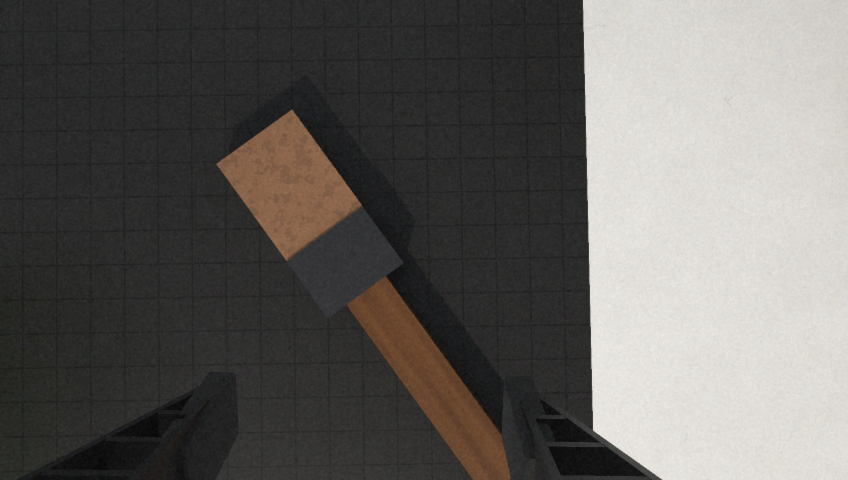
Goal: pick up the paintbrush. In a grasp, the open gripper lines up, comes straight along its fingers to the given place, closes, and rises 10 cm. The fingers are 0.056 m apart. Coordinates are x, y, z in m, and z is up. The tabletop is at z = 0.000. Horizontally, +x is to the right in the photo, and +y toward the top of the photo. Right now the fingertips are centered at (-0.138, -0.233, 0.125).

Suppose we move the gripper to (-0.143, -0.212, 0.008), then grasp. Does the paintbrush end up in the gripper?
No

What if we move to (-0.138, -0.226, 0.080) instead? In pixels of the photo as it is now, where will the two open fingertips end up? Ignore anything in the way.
(279, 343) and (483, 346)

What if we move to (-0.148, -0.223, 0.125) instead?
(189, 355) and (454, 358)

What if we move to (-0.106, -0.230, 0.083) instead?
(394, 361) and (600, 364)

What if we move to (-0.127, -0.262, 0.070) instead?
(325, 465) and (519, 468)

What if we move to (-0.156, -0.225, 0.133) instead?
(135, 368) and (414, 371)
